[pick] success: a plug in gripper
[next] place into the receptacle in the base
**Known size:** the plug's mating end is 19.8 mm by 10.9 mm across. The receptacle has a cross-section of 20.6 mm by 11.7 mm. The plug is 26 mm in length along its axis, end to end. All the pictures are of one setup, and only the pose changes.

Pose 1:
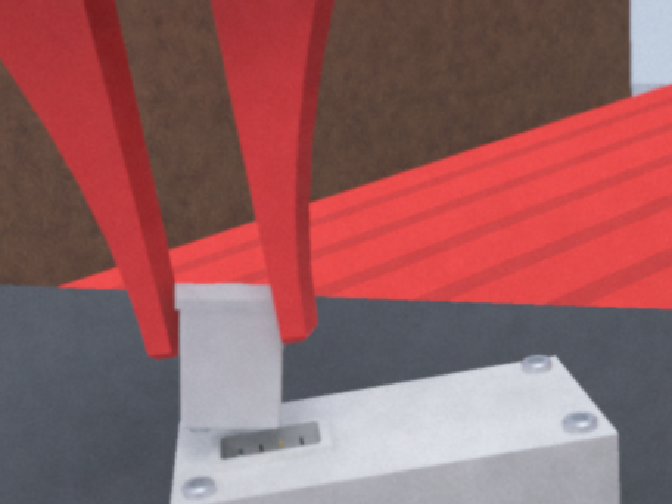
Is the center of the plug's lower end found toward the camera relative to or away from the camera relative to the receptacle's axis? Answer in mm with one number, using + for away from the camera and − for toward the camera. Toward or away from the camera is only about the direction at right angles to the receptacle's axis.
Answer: 2.4
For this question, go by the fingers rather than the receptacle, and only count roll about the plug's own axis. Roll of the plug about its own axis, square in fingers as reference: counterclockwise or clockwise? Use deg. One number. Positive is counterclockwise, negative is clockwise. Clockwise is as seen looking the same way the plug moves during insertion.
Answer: 20
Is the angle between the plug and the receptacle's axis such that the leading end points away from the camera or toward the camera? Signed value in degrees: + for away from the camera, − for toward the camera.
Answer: 0
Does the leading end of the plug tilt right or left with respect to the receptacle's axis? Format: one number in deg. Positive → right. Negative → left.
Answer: -12
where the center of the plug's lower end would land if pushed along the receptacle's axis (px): (235,442)

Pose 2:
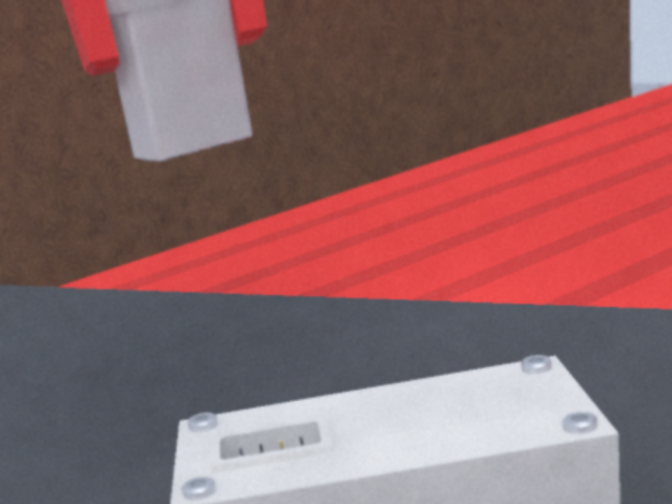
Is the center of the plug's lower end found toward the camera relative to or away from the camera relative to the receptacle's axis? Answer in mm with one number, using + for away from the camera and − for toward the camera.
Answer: 5.1
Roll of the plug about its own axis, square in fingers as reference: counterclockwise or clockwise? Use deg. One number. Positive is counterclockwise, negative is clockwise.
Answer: 15
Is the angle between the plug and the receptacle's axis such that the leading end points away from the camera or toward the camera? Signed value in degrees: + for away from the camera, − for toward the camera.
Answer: 0
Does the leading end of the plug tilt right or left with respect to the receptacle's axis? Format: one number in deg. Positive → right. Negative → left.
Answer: 0
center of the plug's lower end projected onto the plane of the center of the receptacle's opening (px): (250,433)

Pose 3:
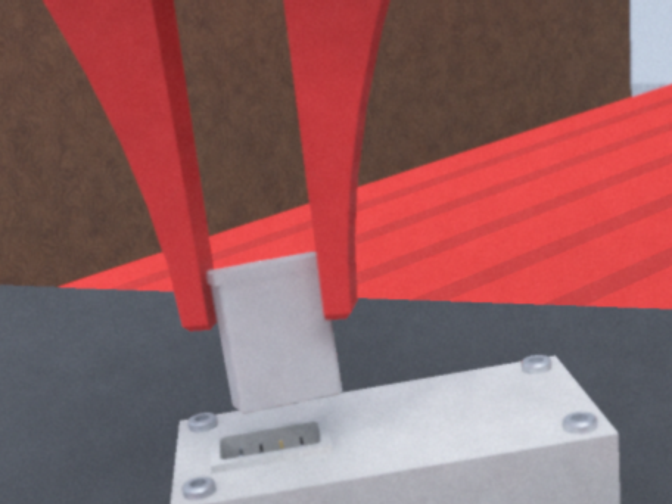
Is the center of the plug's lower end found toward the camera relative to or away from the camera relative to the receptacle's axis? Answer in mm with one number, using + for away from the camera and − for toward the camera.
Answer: -7.0
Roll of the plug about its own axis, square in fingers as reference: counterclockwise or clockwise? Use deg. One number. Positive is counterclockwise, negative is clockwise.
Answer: 25
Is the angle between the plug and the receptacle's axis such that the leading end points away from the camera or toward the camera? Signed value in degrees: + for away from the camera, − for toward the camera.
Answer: -10
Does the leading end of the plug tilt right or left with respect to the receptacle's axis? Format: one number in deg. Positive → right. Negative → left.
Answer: -1
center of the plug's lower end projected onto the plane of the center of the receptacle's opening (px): (295,449)

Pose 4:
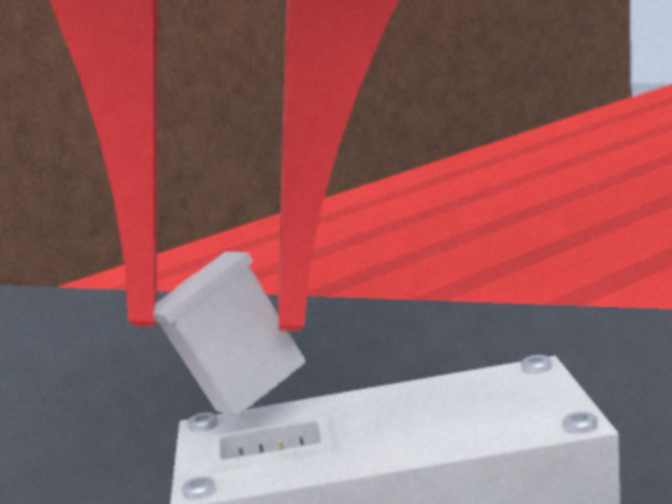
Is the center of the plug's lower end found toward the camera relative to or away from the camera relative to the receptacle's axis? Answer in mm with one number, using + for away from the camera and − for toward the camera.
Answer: 14.3
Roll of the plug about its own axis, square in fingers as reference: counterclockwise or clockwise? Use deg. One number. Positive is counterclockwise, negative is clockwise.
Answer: 28
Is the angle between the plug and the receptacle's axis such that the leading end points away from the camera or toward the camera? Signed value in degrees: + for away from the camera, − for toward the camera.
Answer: 1
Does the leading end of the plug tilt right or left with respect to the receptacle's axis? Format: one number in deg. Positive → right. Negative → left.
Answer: 20
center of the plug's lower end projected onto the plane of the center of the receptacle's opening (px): (266,414)

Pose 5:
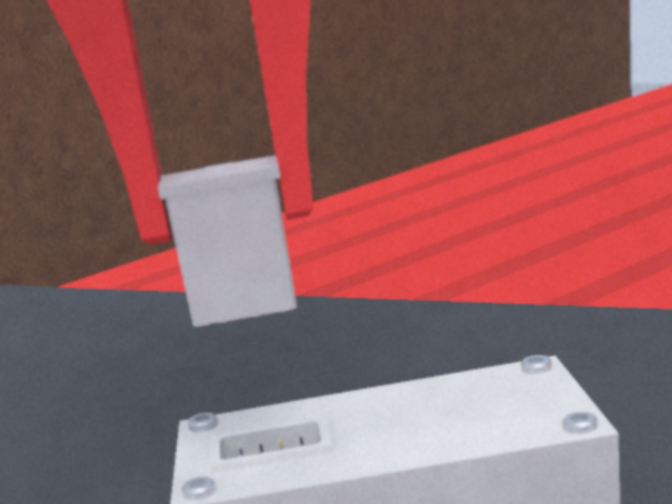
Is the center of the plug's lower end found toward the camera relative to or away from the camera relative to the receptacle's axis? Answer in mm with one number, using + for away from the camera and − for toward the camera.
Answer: 0.0
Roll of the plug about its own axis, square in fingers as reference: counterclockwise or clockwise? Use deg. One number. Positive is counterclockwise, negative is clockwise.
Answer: 0
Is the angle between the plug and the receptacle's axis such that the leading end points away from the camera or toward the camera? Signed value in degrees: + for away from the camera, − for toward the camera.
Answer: 0
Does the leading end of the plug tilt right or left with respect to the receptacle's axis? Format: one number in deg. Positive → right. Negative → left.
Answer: 0
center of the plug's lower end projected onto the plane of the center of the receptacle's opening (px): (269,440)

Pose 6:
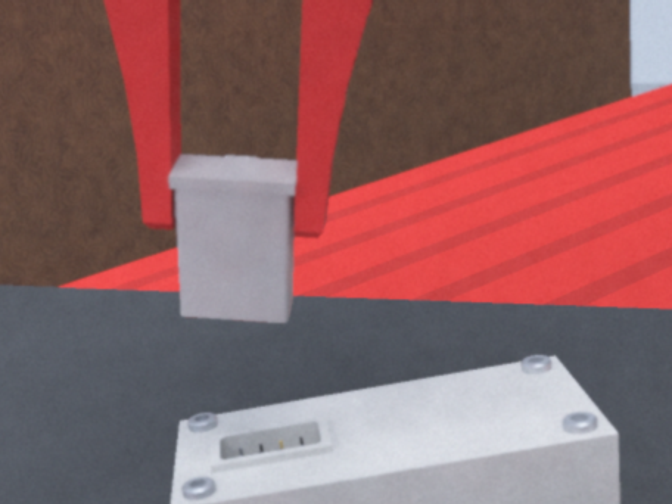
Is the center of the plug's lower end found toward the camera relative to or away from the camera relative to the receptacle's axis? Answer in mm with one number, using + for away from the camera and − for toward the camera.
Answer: -4.8
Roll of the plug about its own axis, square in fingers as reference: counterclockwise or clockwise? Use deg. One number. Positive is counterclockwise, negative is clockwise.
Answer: 0
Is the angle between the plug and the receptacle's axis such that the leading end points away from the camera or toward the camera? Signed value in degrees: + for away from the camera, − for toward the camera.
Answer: 10
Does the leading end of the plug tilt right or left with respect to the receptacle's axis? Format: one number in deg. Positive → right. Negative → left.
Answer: -10
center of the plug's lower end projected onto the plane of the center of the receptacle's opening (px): (265,450)

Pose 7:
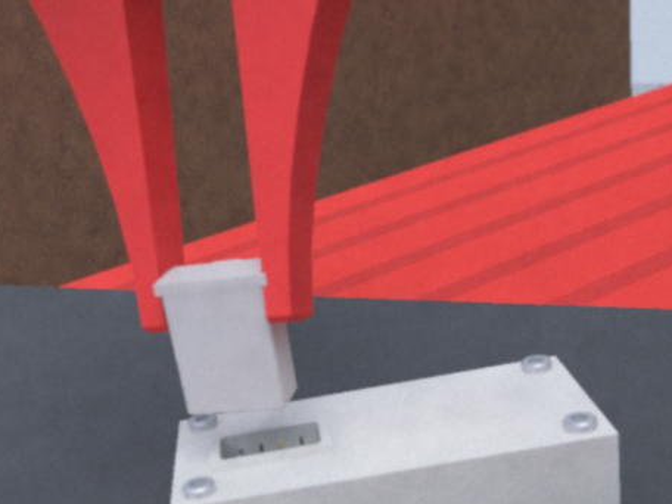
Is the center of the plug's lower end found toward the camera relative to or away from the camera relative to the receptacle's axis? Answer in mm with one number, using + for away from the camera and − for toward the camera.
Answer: -3.8
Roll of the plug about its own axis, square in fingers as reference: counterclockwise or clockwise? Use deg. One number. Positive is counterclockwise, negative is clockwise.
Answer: 11
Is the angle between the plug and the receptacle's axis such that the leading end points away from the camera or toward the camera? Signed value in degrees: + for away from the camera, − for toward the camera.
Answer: 0
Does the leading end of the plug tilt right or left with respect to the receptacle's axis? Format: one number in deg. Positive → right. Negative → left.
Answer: 0
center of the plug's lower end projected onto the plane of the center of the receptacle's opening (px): (253,451)

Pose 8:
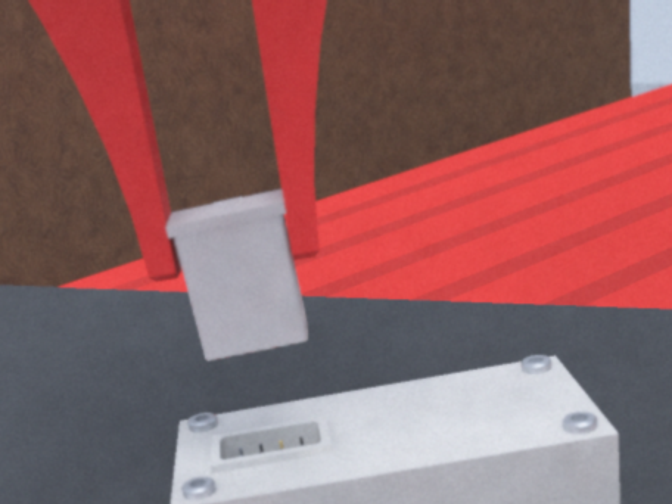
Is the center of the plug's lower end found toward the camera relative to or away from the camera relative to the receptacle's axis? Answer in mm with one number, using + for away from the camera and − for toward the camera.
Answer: -1.8
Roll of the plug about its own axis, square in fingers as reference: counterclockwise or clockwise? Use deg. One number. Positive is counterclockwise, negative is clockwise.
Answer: 0
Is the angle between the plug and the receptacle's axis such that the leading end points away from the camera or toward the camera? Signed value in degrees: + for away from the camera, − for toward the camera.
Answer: 0
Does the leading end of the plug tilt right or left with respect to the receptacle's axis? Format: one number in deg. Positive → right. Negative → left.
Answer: 2
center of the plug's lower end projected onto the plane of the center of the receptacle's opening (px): (276,442)
